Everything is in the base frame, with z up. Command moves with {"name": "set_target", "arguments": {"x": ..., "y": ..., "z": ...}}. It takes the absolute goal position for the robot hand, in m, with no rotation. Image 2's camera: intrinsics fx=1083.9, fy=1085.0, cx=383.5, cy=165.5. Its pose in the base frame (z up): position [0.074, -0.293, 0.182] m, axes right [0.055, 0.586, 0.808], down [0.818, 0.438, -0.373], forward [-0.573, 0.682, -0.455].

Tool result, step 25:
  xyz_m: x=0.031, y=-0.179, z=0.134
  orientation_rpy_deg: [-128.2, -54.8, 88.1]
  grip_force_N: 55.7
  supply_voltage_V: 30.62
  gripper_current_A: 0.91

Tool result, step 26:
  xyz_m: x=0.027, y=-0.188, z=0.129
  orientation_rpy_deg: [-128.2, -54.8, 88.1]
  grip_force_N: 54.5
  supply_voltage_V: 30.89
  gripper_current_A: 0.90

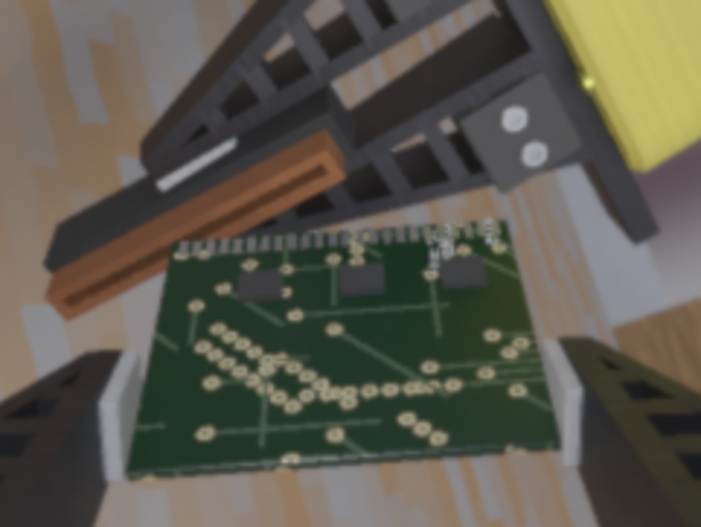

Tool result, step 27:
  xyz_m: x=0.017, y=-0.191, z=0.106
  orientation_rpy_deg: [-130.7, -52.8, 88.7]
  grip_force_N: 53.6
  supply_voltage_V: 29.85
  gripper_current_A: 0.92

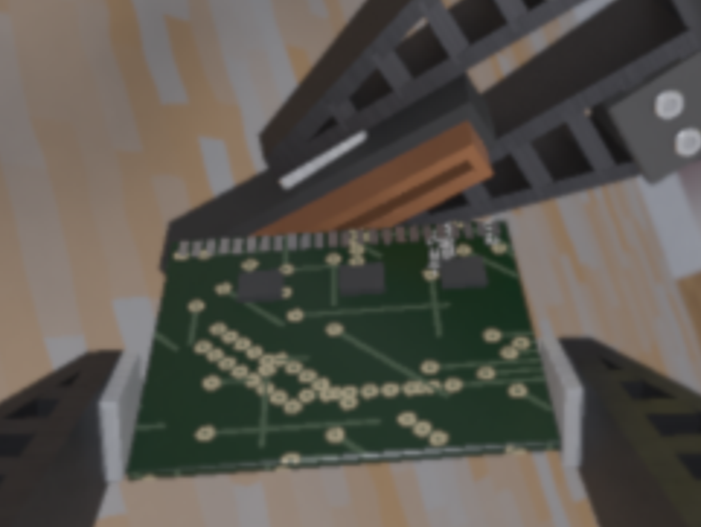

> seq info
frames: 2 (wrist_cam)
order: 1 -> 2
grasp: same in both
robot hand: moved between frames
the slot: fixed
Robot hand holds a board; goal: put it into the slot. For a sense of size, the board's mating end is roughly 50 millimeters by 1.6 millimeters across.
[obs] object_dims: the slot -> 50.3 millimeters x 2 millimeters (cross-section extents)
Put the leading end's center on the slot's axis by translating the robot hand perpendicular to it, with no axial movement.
{"name": "set_target", "arguments": {"x": 0.018, "y": -0.191, "z": 0.103}}
